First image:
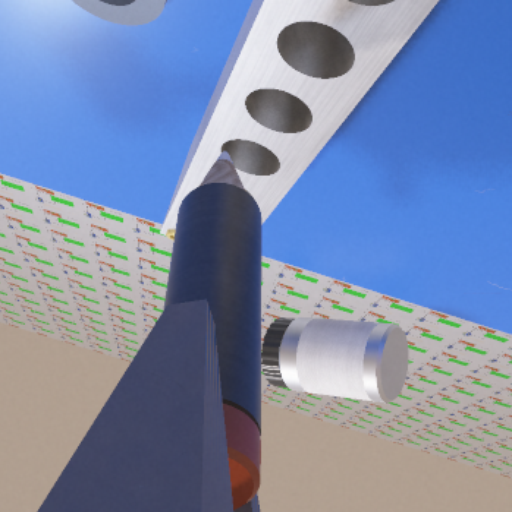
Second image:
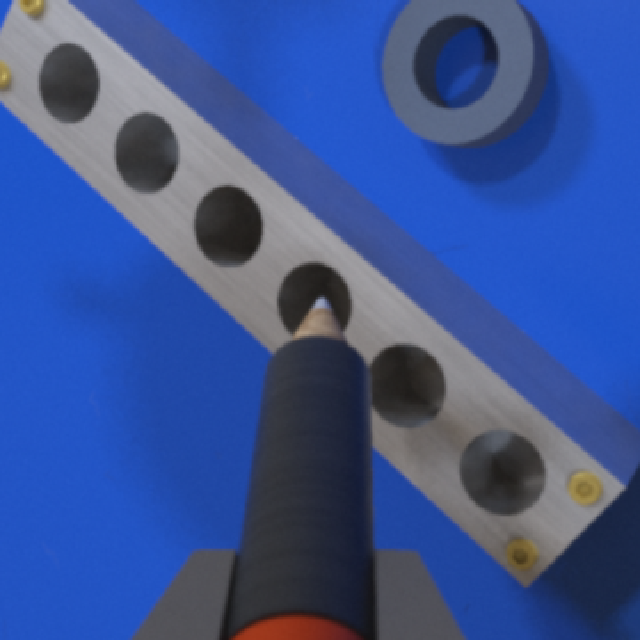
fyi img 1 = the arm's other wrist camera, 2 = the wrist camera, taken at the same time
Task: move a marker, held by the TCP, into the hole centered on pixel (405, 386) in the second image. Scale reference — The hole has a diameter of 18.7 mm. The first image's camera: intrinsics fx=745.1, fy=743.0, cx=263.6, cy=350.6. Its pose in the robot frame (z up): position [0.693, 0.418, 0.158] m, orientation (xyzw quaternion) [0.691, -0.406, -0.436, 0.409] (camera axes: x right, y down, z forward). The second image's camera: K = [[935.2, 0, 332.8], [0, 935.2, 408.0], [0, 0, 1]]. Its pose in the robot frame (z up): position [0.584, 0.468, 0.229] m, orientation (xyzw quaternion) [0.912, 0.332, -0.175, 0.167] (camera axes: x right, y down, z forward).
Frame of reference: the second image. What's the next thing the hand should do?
Swing the marker's back end 30° up in the image and 15° farther from the camera, pivoting on its leading end. Shift the marker 22 mm down in the image and 1 mm closer to the camera. Then push it straight in.
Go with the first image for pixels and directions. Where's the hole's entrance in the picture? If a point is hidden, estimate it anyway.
(315, 51)
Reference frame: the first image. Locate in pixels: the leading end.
(224, 154)
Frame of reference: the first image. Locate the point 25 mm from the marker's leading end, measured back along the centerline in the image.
(220, 211)
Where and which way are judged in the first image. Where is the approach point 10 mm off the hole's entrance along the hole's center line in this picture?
(304, 86)
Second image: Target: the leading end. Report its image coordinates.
(322, 302)
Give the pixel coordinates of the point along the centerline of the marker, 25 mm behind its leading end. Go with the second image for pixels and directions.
(318, 371)
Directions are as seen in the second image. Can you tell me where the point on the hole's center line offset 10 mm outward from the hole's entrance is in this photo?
(387, 394)
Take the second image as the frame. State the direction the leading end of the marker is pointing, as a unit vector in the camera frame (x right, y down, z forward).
[0.02, -0.57, 0.82]
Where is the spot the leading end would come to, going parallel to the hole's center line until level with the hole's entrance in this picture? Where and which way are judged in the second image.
(369, 292)
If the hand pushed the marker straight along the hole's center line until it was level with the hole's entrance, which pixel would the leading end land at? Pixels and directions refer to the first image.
(251, 77)
